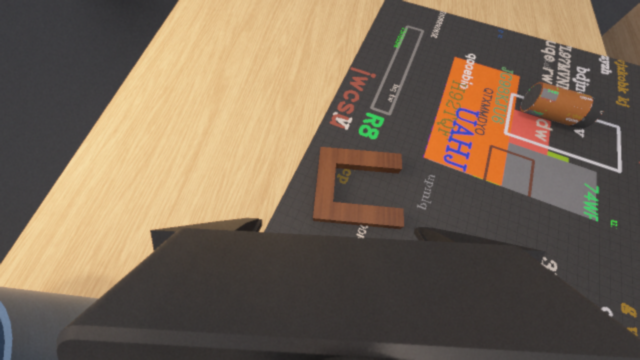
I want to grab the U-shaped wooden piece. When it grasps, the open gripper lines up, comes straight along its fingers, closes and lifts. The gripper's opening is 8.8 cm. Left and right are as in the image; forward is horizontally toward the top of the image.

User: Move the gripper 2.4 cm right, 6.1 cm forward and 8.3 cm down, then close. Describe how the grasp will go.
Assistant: It's held firmly, and lifts cleanly.

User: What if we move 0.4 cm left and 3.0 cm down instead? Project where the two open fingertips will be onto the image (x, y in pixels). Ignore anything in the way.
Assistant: (266, 232) and (393, 239)

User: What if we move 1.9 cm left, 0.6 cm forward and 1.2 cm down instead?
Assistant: (238, 216) and (376, 224)

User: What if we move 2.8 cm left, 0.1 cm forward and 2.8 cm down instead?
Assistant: (230, 230) and (358, 236)

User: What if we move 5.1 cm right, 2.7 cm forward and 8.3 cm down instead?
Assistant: (338, 214) and (433, 219)

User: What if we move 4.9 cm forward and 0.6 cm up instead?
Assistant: (267, 144) and (406, 151)

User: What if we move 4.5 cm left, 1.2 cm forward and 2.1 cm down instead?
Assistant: (204, 211) and (333, 218)

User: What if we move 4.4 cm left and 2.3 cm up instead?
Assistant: (165, 211) and (341, 220)

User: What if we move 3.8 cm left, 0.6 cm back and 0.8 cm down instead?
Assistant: (202, 235) and (347, 243)
